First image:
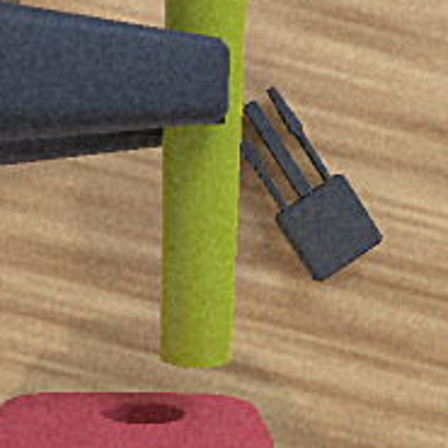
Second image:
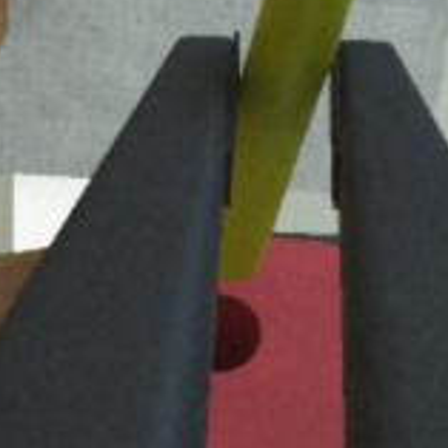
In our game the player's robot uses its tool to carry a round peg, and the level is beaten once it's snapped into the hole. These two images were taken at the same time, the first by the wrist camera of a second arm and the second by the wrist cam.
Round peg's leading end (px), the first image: (195, 357)
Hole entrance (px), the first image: (143, 413)
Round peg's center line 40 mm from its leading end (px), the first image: (204, 45)
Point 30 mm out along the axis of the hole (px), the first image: (146, 192)
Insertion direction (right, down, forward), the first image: [-0.01, 0.98, 0.21]
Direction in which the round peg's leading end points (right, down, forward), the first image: [0.00, 0.95, 0.32]
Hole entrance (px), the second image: (218, 331)
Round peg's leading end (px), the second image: (227, 251)
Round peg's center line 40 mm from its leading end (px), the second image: (296, 35)
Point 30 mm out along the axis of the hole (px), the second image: (236, 182)
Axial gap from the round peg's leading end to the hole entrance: 8.0 mm
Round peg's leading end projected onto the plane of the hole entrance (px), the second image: (222, 287)
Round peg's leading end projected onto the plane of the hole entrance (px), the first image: (193, 414)
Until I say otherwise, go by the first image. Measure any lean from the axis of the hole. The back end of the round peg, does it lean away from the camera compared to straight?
No
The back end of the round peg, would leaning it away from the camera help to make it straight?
Yes
